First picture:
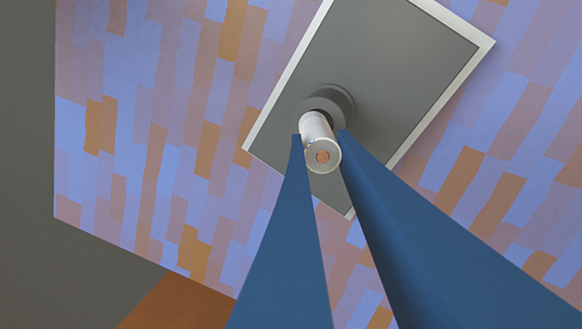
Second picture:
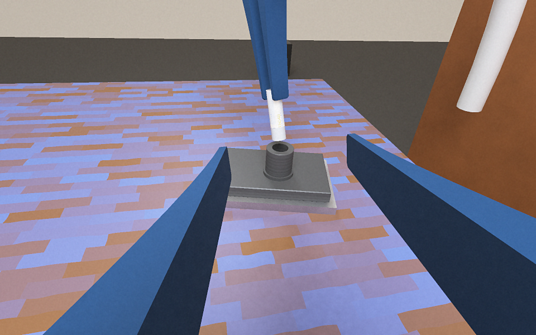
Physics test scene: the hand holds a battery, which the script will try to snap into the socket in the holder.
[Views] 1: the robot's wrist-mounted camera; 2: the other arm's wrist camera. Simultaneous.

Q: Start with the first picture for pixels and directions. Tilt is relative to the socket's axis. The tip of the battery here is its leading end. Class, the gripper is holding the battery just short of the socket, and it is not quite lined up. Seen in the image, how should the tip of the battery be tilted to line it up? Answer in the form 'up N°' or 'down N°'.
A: up 2°
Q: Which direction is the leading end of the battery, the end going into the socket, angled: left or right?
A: left
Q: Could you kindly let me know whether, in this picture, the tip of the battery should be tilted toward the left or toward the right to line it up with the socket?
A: The tip should be tilted toward the right.
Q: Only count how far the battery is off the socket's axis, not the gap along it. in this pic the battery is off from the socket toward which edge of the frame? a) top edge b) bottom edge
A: a
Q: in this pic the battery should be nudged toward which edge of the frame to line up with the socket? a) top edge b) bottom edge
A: b
